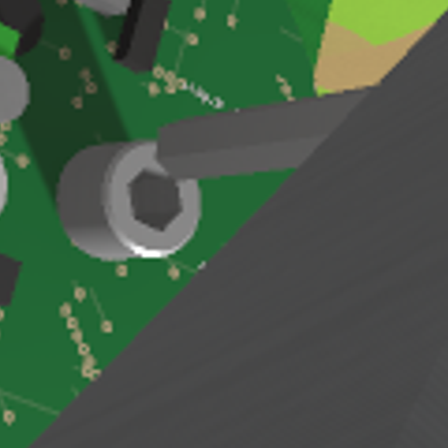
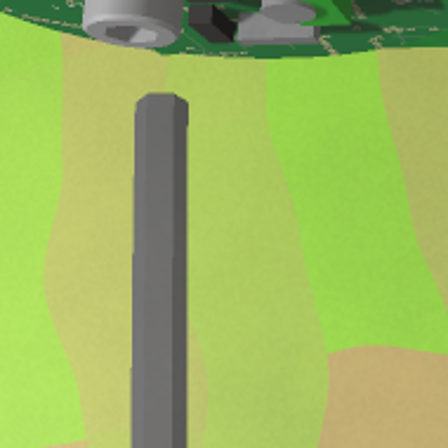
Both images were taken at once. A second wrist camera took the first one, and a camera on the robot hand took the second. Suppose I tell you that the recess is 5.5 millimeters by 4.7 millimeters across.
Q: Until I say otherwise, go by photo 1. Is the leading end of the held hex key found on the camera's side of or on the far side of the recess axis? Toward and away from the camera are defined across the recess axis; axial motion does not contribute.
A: camera's side
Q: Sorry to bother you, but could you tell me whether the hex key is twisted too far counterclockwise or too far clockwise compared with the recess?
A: Clockwise
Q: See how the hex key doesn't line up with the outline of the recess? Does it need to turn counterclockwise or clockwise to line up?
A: counterclockwise
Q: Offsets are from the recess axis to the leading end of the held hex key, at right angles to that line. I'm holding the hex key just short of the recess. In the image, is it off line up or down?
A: up
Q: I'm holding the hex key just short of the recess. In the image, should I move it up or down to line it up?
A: down
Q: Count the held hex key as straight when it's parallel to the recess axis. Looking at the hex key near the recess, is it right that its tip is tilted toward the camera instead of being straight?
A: No
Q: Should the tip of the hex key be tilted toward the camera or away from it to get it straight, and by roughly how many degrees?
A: Toward the camera, 7°
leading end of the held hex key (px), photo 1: (180, 149)
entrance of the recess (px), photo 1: (155, 197)
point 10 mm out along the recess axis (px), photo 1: (234, 190)
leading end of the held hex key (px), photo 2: (161, 99)
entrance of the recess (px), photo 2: (130, 34)
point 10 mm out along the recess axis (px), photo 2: (119, 138)
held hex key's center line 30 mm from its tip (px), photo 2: (159, 424)
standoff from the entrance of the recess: 5.7 mm
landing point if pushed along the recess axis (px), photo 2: (167, 41)
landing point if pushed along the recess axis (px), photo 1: (136, 155)
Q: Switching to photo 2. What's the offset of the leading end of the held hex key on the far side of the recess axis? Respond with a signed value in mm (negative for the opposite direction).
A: 1.1
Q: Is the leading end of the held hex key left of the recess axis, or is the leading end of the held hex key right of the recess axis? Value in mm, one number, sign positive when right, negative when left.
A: 3.5
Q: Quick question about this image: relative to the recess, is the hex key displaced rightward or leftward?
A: It's displaced rightward.
